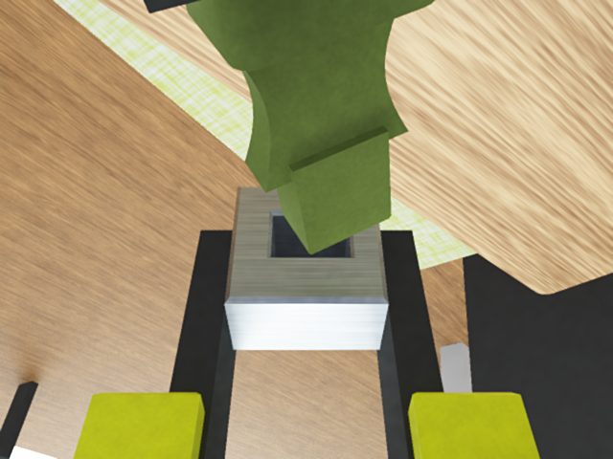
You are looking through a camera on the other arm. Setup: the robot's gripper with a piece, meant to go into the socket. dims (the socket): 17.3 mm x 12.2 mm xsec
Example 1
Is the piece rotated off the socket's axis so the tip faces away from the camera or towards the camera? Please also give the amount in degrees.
Towards, 1°
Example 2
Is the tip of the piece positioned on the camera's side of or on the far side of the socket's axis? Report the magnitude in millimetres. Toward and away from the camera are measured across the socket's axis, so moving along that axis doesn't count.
Camera's side, 11.3 mm
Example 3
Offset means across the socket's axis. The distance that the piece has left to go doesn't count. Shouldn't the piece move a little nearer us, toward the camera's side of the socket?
No
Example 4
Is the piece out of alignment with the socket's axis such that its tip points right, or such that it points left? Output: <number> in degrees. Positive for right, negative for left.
8
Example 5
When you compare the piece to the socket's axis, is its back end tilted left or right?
Left
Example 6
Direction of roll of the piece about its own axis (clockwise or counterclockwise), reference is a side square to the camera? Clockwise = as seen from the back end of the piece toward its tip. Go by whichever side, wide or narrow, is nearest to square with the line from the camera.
Counterclockwise
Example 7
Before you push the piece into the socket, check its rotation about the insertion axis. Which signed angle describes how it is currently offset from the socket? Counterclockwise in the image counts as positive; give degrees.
+26°
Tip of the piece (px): (336, 217)
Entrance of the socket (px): (310, 233)
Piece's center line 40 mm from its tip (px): (307, 11)
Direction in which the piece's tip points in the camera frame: [0.13, 0.67, 0.73]
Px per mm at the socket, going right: 4.5
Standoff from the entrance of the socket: 18.1 mm
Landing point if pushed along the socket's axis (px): (332, 275)
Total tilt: 8°
